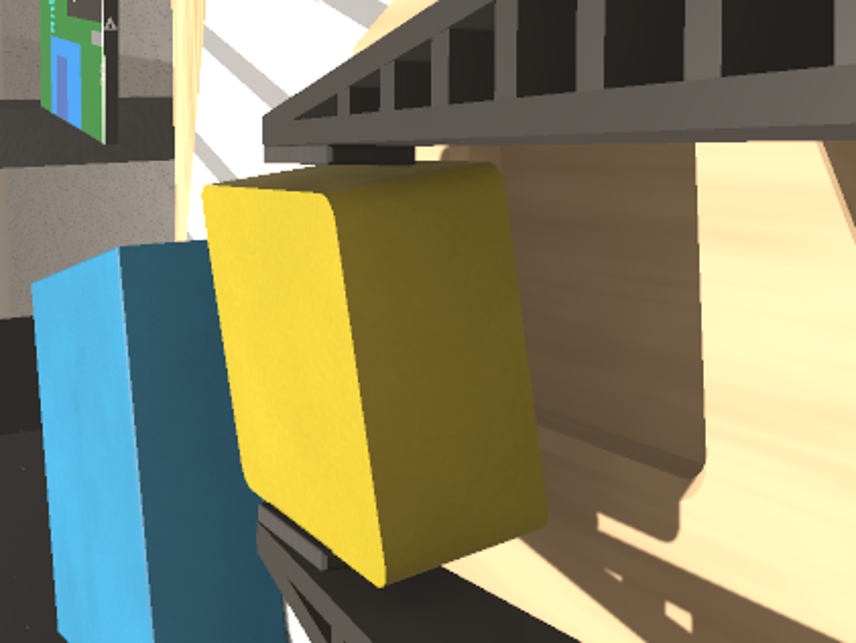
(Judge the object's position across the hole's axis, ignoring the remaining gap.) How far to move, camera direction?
11 mm toward the camera.
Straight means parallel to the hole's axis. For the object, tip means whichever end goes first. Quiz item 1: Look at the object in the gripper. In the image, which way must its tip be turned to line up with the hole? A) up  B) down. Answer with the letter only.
B
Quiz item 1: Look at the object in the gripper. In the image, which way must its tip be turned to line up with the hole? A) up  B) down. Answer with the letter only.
B
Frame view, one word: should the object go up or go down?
up
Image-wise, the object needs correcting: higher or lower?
Higher
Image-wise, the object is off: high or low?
Low
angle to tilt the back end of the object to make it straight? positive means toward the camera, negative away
+2°
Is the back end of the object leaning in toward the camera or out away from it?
away
